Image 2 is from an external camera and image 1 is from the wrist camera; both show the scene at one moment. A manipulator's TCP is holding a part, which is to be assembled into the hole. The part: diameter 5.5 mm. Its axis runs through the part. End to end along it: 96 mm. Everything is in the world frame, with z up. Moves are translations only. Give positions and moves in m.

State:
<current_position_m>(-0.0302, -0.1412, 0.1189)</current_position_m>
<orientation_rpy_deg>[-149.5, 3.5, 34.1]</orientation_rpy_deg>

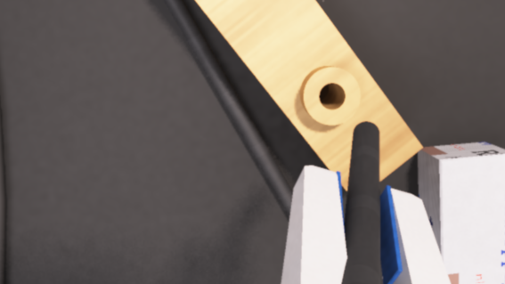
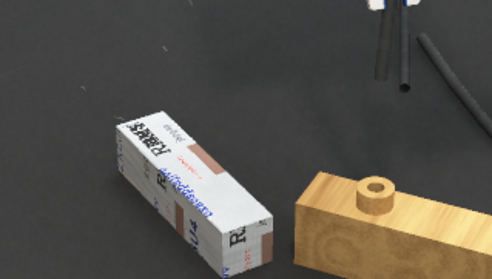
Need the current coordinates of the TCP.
(-0.0302, -0.1412, 0.1189)

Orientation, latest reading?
[-149.5, 3.5, 34.1]
